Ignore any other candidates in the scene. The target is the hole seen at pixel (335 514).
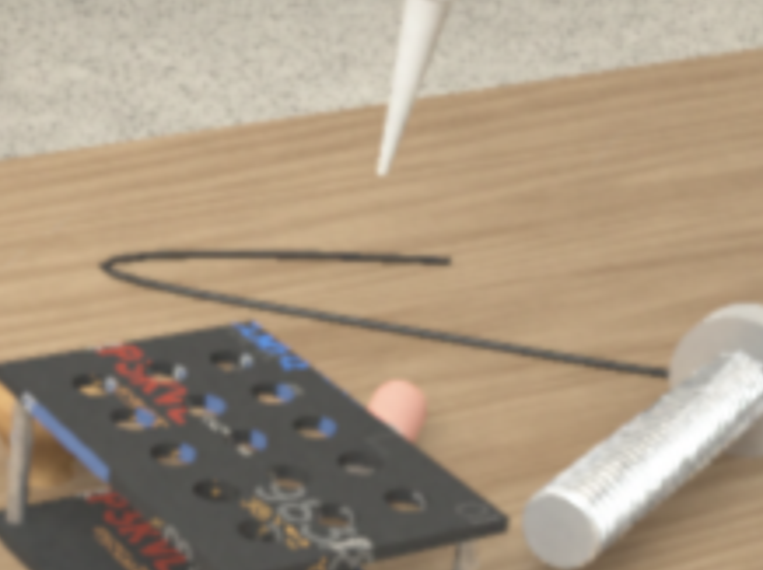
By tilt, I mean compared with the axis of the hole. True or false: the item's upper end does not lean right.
false
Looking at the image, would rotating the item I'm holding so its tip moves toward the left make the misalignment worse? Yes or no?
Yes
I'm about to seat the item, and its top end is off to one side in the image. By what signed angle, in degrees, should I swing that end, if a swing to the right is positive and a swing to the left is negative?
-7°
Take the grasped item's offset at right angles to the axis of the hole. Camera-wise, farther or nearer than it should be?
Farther
